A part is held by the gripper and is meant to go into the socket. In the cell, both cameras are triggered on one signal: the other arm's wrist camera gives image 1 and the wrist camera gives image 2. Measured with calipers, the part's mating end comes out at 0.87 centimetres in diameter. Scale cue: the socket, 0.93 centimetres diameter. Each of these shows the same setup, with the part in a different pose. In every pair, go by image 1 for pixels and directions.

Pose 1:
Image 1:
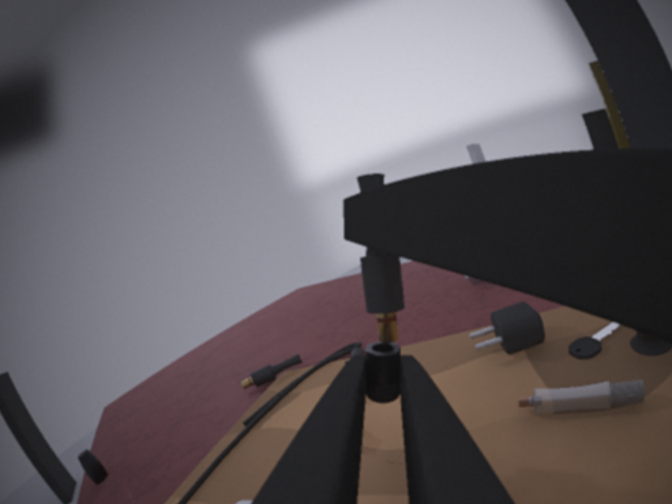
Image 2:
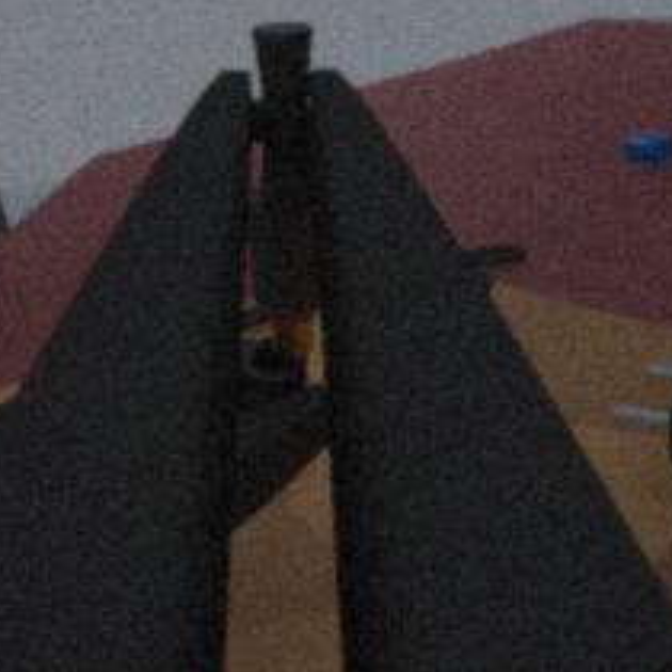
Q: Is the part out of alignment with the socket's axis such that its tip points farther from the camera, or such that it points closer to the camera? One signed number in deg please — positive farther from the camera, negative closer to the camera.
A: -3.5

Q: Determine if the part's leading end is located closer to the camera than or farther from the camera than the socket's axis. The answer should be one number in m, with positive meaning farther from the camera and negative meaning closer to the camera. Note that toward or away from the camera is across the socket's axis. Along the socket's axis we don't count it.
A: 0.004

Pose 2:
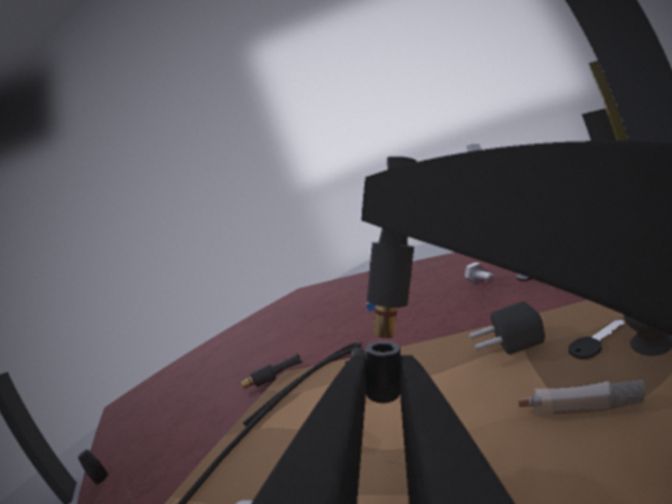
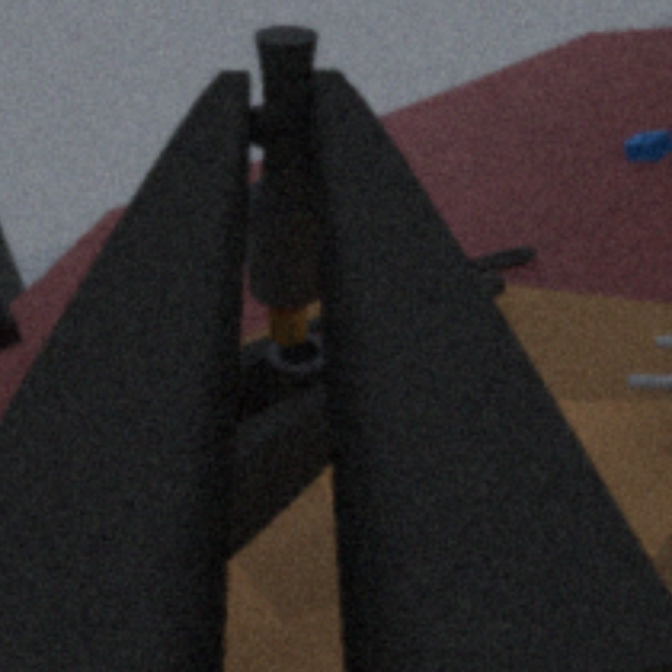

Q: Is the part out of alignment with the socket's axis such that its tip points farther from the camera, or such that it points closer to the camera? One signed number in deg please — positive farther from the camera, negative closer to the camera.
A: -1.0

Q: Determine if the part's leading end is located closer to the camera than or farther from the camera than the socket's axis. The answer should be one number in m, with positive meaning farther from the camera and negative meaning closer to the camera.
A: -0.004

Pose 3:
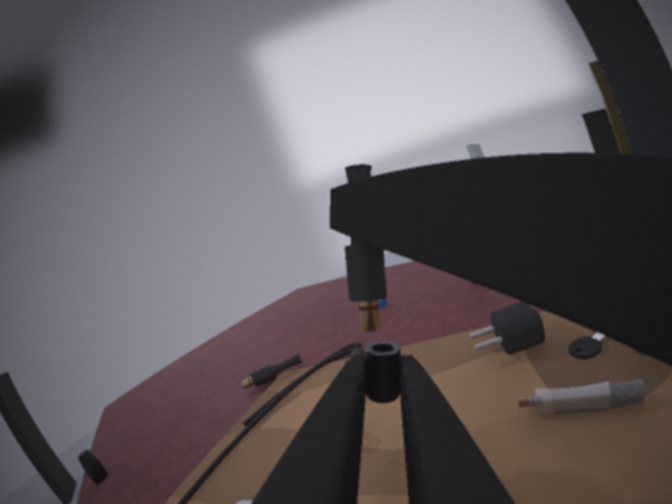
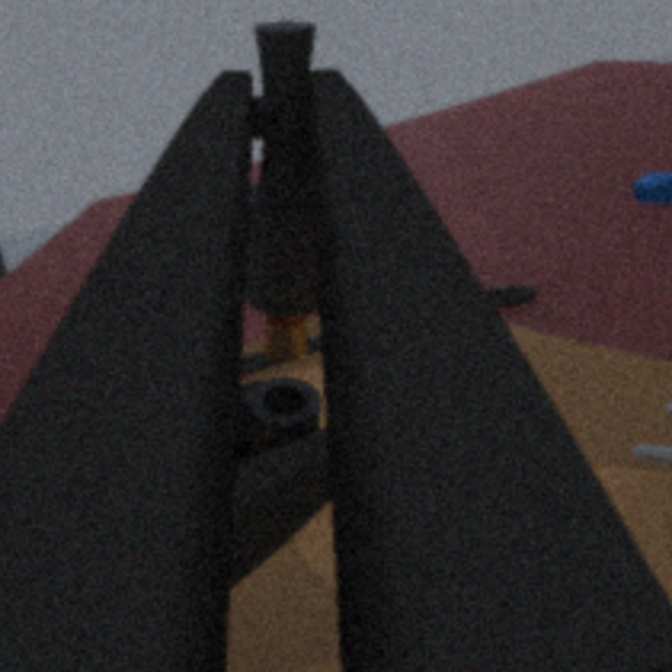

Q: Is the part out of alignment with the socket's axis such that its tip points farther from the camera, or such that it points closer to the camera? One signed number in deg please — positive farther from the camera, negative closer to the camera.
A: -4.0

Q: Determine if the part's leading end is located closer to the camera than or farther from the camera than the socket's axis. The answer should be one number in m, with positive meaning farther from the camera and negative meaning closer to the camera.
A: 0.006

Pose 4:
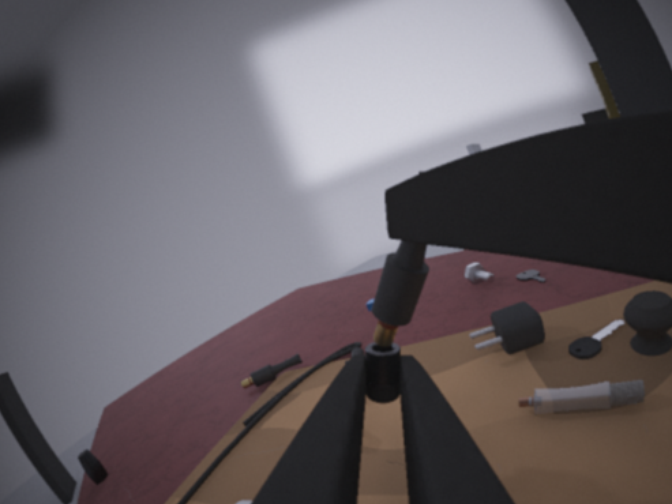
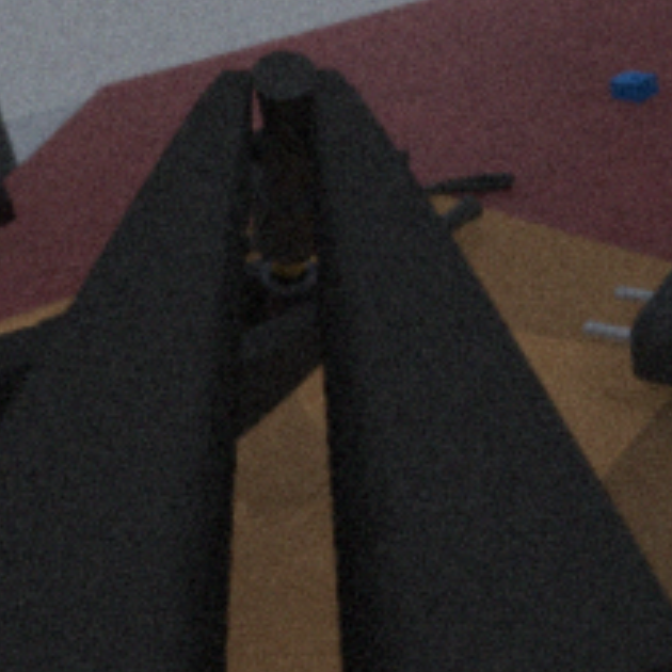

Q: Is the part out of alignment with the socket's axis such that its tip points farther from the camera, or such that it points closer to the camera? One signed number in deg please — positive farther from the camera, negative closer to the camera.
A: 15.4

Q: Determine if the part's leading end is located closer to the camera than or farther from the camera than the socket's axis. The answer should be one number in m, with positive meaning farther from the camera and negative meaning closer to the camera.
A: 0.000
